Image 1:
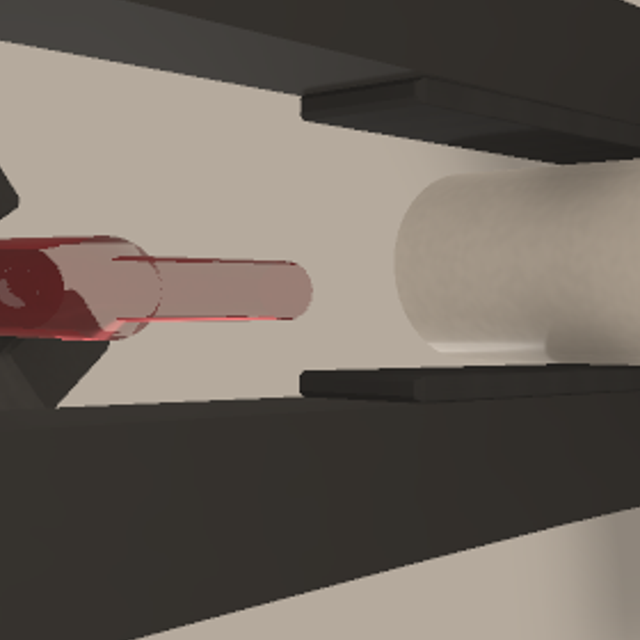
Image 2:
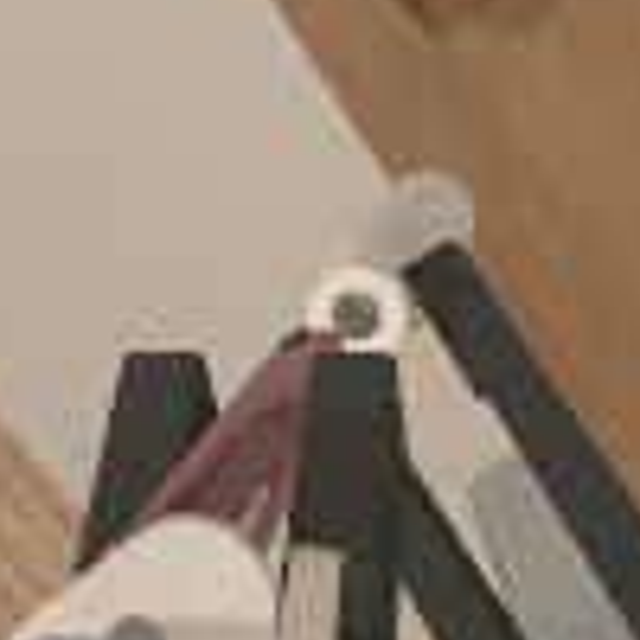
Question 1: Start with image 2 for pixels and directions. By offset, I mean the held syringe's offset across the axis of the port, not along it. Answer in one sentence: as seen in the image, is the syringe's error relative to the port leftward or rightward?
Its error is leftward.
